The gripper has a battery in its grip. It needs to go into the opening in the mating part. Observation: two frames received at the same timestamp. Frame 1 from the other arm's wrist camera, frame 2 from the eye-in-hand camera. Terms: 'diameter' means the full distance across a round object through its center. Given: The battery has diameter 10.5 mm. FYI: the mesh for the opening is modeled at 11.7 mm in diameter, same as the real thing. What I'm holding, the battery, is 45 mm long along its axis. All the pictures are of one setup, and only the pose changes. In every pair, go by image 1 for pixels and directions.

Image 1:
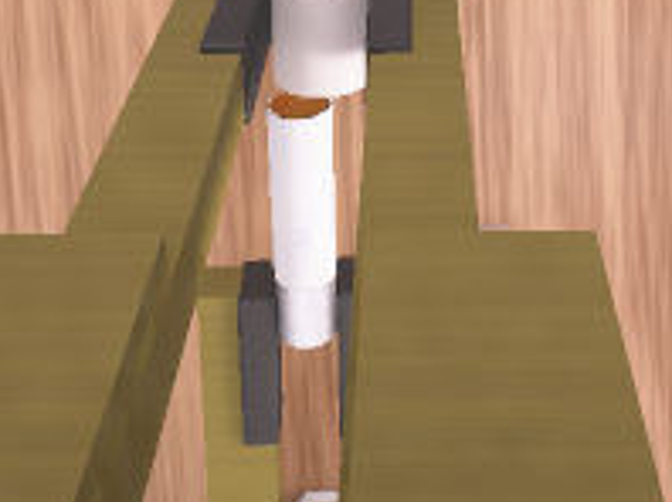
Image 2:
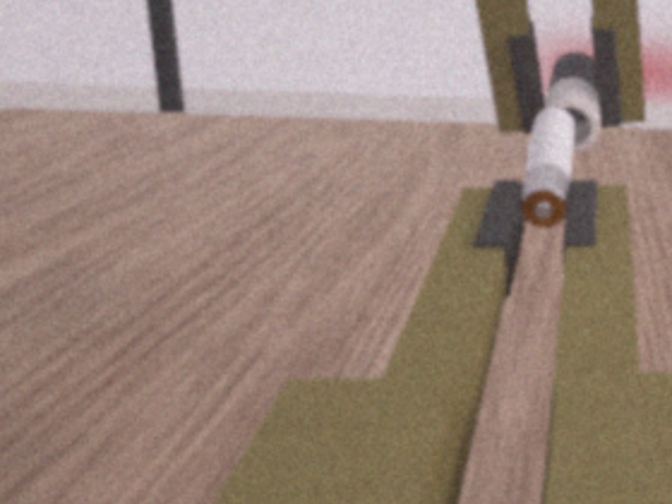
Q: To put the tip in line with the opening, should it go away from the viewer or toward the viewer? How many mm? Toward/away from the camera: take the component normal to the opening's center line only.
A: 1.8 mm away

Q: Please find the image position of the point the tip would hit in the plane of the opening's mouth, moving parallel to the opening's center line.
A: [298, 84]

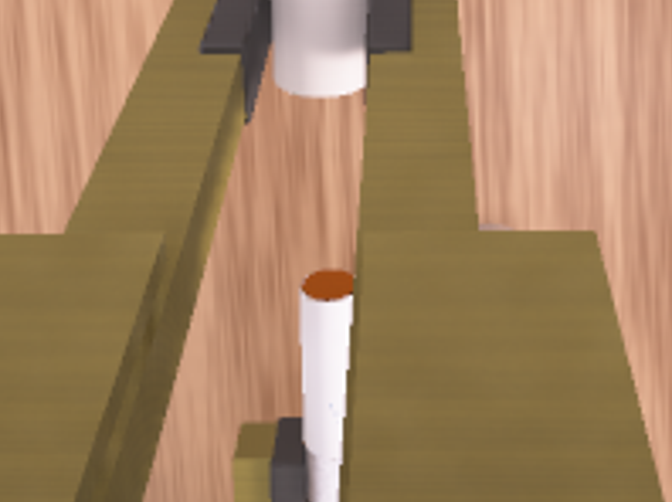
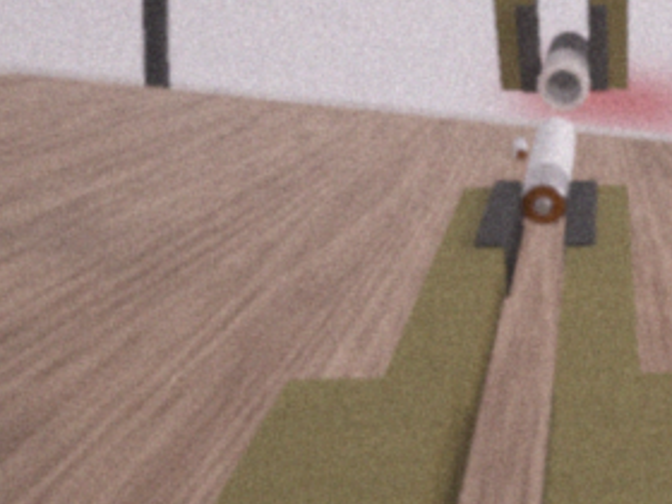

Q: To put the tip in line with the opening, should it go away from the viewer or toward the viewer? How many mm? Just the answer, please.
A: 1.8 mm toward

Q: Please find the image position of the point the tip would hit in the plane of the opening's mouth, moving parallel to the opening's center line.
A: [324, 74]

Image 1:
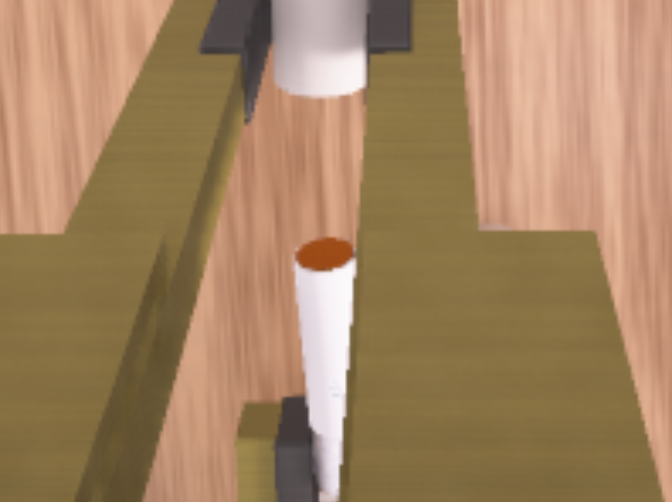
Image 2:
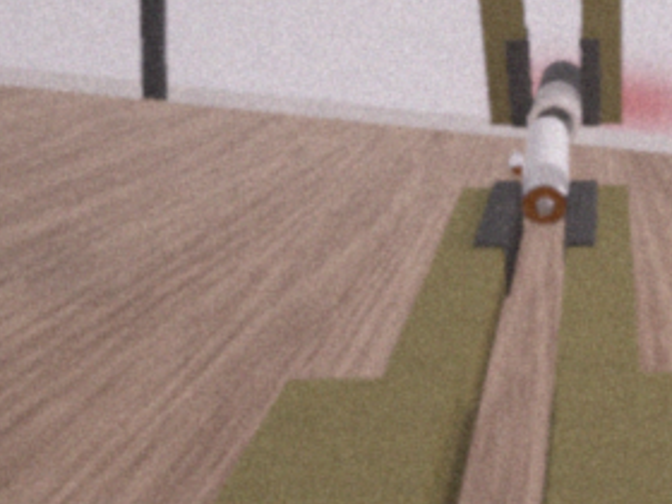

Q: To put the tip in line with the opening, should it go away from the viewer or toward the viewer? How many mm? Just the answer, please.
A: 6.5 mm away

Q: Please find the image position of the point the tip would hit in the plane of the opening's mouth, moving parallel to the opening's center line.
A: [321, 94]
